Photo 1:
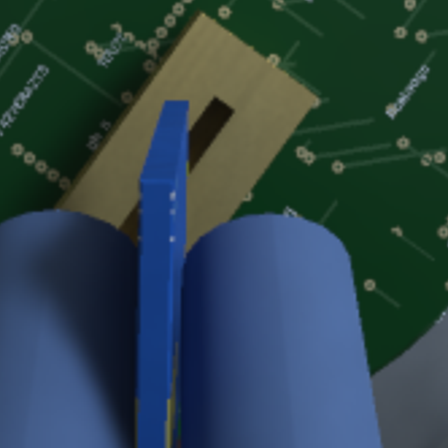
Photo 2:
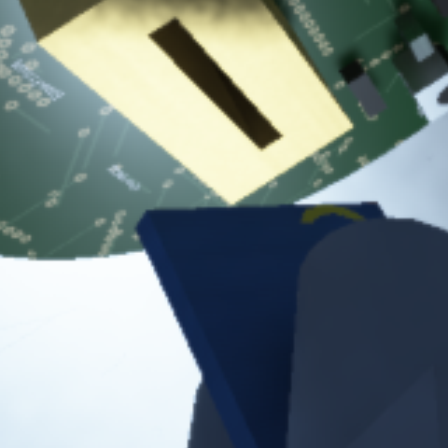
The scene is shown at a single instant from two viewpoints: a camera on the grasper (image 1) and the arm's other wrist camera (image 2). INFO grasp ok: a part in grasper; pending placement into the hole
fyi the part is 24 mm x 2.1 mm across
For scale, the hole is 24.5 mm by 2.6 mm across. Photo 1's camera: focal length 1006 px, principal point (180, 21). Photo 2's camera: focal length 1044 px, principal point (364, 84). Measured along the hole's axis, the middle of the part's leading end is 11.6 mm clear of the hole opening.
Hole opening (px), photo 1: (154, 200)
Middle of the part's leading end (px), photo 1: (174, 231)
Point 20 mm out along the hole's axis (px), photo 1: (151, 252)
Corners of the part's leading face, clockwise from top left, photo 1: (165, 99), (188, 100), (183, 360), (160, 359)
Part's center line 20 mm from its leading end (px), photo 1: (163, 309)
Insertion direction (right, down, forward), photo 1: [-0.01, -0.04, 1.00]
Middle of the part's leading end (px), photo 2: (266, 212)
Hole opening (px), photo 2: (223, 92)
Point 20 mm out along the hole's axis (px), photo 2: (327, 282)
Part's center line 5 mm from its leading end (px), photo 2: (292, 260)
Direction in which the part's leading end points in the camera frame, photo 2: [-0.47, -0.70, 0.54]
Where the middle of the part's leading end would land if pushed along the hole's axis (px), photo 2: (210, 107)
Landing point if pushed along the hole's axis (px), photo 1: (173, 203)
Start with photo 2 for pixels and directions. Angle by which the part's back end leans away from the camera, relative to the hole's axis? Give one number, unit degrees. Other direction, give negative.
-3
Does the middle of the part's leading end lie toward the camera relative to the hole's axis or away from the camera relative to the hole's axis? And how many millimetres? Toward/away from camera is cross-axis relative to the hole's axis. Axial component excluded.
1.2 mm away
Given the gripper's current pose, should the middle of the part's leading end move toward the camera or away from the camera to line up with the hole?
Toward
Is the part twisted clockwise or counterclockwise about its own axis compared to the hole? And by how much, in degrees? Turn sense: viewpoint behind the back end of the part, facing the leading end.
35 deg counterclockwise
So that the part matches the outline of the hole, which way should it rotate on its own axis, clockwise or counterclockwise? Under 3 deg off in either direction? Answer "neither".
Clockwise
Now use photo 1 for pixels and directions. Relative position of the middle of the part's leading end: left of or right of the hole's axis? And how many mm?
1.9 mm right
